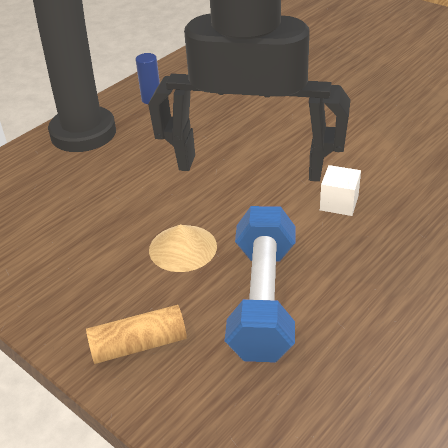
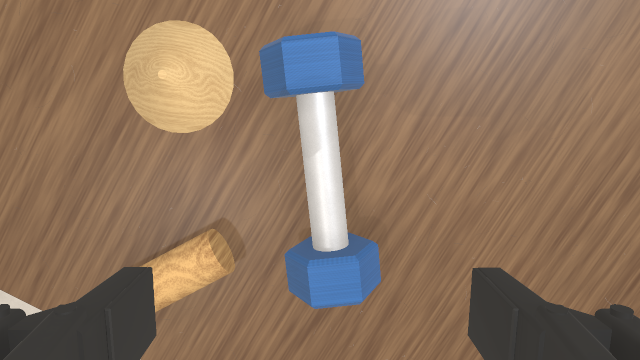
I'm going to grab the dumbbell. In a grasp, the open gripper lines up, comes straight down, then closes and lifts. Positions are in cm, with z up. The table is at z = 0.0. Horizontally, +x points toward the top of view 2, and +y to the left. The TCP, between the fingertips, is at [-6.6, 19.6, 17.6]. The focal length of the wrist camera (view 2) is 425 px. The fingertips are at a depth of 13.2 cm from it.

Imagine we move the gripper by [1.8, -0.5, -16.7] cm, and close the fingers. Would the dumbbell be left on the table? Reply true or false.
false
